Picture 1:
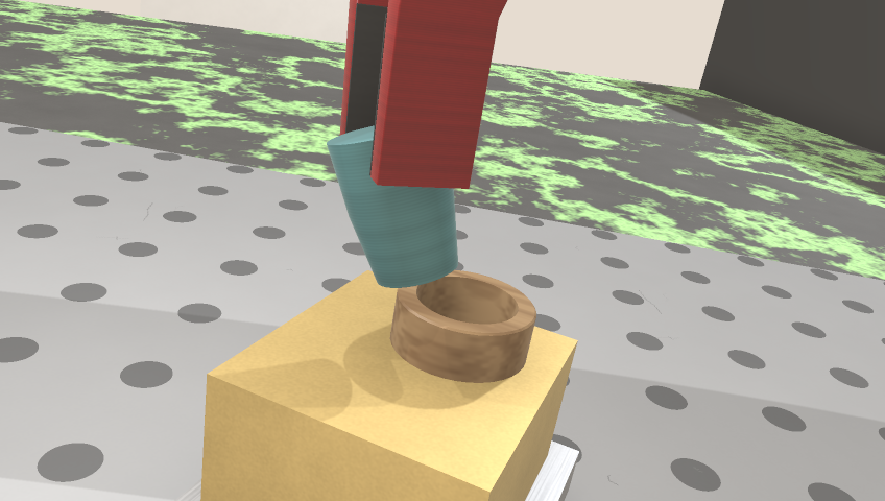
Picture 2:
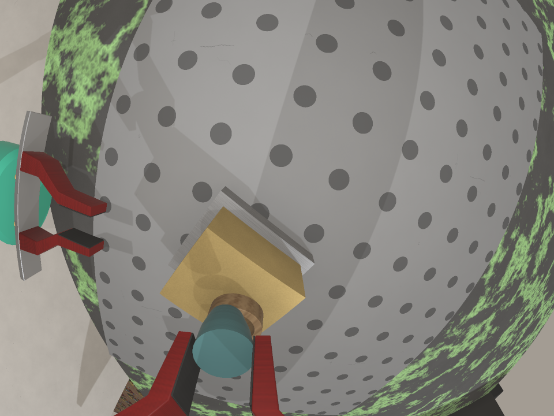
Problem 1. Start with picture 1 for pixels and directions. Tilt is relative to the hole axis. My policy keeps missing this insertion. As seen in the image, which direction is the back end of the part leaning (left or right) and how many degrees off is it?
Left, 21.6 degrees

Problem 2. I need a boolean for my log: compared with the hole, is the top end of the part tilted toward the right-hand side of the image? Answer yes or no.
no

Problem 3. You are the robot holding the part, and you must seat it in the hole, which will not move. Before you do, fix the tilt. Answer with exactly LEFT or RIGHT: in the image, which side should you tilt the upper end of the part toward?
RIGHT

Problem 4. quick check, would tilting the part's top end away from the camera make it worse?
yes

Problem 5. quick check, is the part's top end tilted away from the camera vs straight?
yes

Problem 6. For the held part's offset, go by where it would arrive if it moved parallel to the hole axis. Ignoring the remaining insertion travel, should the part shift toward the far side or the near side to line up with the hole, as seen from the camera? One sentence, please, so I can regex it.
It should shift toward the far side.

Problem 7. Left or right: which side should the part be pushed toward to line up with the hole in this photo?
right
